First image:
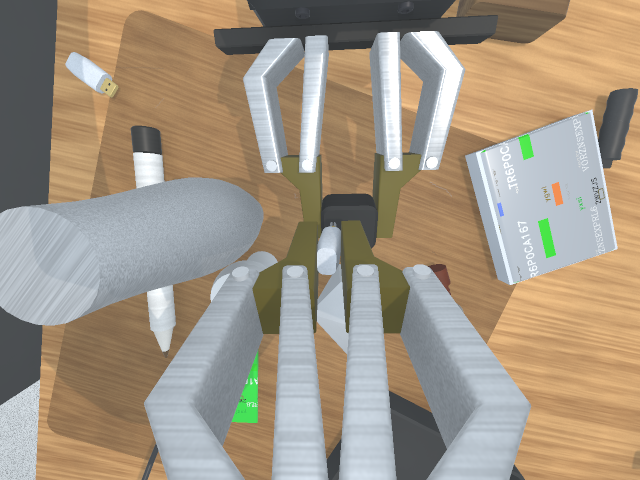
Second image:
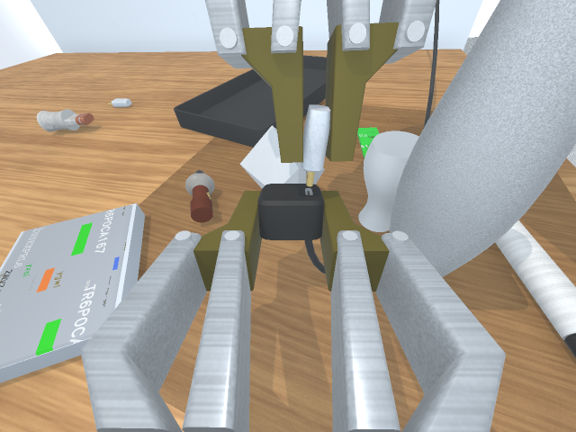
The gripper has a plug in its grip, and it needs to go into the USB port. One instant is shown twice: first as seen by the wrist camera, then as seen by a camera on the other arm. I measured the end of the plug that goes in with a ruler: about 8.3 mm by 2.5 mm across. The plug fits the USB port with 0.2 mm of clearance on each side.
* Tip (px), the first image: [333, 234]
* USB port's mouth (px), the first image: [333, 230]
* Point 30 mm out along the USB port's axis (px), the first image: [332, 270]
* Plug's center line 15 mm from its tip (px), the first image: [330, 247]
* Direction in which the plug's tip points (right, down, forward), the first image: [0.13, -0.37, 0.92]
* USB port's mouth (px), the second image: [308, 191]
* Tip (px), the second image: [309, 182]
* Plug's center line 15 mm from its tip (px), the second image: [314, 144]
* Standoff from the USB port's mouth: 4.0 mm
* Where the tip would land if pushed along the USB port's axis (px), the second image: [308, 191]
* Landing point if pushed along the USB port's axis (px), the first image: [333, 230]

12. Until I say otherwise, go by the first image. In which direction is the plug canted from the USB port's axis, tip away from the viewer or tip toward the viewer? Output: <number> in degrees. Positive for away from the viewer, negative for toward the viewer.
9

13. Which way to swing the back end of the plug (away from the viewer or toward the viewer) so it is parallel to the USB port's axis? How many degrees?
9° away

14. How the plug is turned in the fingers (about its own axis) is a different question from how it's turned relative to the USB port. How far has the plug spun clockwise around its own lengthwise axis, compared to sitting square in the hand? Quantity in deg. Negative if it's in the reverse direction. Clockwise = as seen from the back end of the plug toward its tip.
1

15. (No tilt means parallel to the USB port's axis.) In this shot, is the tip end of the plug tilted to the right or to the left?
It's tilted to the right.

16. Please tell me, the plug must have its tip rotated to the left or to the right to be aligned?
To the left.

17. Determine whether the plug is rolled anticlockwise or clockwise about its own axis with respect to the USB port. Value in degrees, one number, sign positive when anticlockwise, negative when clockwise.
0
